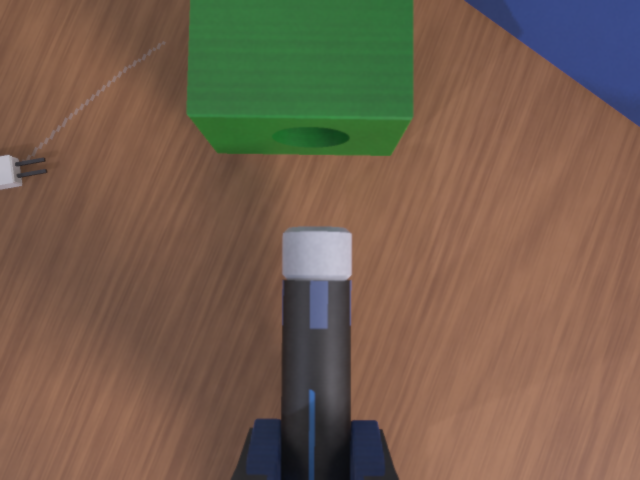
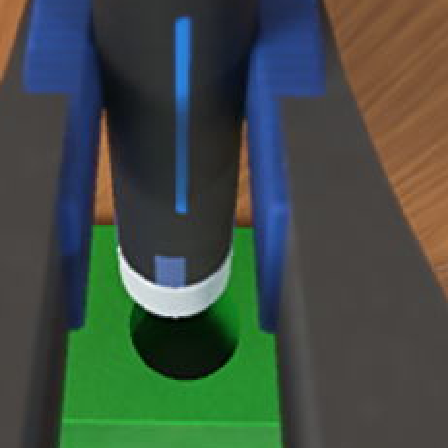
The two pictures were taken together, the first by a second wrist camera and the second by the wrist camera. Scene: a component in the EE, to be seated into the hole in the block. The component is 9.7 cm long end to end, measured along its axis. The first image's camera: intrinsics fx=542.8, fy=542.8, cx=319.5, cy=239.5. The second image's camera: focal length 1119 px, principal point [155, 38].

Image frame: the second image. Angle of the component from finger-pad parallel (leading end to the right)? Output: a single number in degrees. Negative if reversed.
0
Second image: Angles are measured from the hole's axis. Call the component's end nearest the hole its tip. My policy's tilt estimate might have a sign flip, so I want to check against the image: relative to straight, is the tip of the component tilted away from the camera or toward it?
The tip is tilted toward the camera.
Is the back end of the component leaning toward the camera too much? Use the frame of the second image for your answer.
No
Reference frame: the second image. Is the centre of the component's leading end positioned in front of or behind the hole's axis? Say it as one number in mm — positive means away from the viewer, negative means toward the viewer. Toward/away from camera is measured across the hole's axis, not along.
1
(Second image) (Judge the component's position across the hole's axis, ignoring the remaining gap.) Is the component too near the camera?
No
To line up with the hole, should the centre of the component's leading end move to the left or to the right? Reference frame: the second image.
right
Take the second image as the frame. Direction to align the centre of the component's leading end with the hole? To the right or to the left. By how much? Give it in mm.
right, 1 mm
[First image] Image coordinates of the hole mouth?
[310, 137]
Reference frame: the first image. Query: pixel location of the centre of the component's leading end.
[317, 228]
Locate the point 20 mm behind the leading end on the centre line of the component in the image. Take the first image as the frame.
[316, 334]
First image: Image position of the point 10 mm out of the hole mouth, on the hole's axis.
[310, 190]
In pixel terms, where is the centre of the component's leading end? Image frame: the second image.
[175, 267]
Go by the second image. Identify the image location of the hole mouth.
[185, 324]
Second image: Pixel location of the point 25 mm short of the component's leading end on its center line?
[174, 170]
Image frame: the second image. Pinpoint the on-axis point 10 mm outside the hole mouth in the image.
[186, 299]
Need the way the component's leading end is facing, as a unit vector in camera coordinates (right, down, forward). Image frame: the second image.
[0.02, 0.56, 0.83]
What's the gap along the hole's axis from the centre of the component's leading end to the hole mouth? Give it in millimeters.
17 mm
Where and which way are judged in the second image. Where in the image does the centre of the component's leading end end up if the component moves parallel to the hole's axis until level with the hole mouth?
[174, 313]
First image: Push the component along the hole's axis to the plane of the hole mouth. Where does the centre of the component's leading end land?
[318, 140]
